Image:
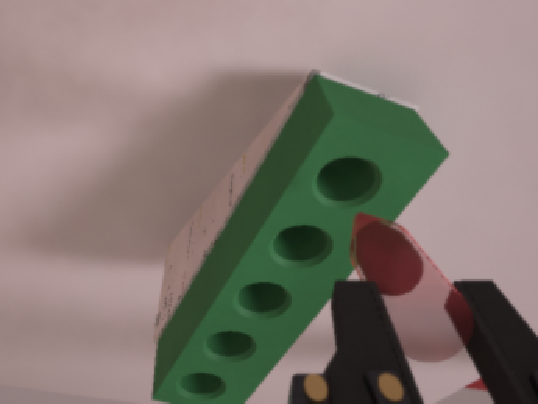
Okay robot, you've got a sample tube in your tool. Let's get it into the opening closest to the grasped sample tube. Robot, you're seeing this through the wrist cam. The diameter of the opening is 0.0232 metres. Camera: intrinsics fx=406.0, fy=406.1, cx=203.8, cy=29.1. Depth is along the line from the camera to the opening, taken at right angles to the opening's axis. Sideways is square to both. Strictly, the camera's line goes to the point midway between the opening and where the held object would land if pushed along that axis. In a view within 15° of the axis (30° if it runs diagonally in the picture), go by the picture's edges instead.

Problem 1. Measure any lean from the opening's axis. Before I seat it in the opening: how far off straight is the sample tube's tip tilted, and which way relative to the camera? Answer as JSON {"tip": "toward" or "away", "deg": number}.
{"tip": "away", "deg": 18}
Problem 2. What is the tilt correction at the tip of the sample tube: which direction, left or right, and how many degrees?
Right, 7°
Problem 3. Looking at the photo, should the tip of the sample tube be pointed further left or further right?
It should be pointed further right.
